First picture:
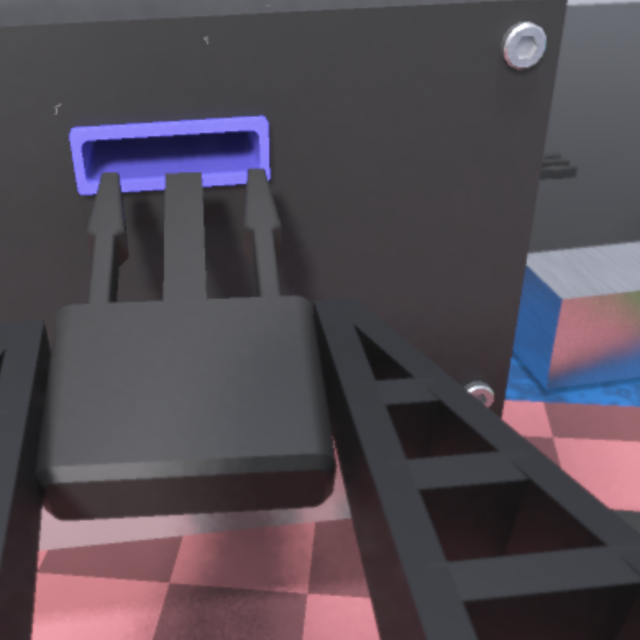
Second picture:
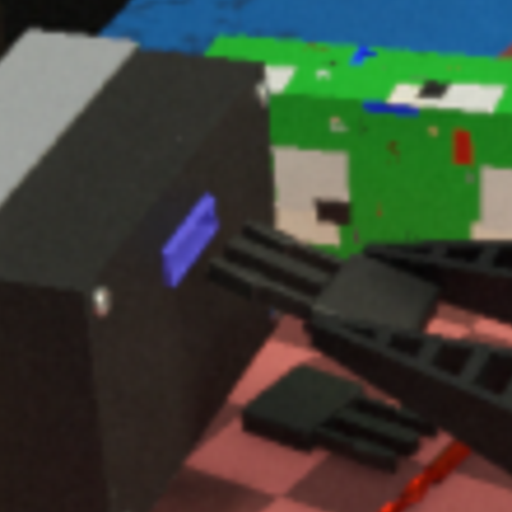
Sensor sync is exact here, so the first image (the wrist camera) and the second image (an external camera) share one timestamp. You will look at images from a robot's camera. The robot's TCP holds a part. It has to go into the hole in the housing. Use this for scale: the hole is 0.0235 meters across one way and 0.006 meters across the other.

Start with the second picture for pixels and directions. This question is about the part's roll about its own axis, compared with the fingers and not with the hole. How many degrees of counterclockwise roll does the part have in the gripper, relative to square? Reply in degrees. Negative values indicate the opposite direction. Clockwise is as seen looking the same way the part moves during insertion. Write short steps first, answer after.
Across its tip, its midline runs from (225, 258) to (229, 239)
Square in the fingers, that would run from (225, 258) to (229, 239)
So it's rolled about 0°
Answer: 0
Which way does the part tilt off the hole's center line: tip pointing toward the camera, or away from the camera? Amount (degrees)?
6 degrees toward
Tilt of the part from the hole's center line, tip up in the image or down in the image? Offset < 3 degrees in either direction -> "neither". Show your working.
Tip at (227, 248)
30 mm back along its center line: (351, 301)
If it were straight, that would be at (357, 265)
The difference has a component of 36.3 px down in the image
At about 4.71 px/mm, that's 36.3 / 4.71 = 7.7 mm
Its tail end leans asin(7.7 / 30) = 15° that way, so its tip points up in the image
Answer: up
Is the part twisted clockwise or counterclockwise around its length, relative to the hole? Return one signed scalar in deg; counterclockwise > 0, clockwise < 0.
-1
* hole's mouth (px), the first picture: (172, 157)
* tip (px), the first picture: (184, 187)
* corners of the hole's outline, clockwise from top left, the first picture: (79, 140), (259, 129), (260, 173), (86, 185)
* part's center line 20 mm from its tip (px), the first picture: (186, 295)
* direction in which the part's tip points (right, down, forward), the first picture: [-0.07, -0.75, 0.66]
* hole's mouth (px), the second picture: (193, 241)
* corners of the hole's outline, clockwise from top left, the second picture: (211, 203), (213, 227), (174, 280), (172, 255)
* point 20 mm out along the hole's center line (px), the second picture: (278, 252)
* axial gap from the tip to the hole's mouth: 7.5 mm
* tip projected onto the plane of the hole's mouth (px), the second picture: (195, 244)
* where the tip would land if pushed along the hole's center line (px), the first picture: (182, 168)
